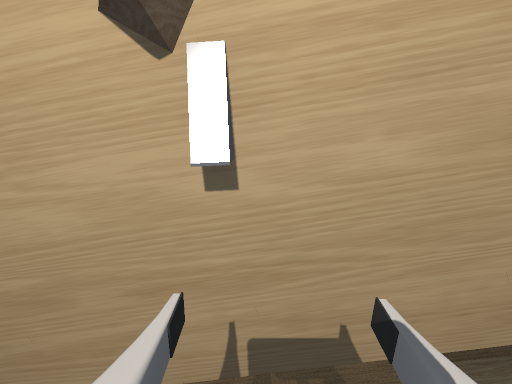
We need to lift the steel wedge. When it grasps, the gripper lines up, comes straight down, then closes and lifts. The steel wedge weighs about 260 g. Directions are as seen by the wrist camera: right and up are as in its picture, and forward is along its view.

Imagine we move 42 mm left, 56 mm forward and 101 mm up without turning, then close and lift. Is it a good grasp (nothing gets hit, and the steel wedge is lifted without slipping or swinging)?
No.

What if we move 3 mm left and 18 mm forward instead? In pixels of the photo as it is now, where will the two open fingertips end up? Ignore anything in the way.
[187, 290] and [351, 295]

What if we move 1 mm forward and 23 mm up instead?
[185, 251] and [371, 255]
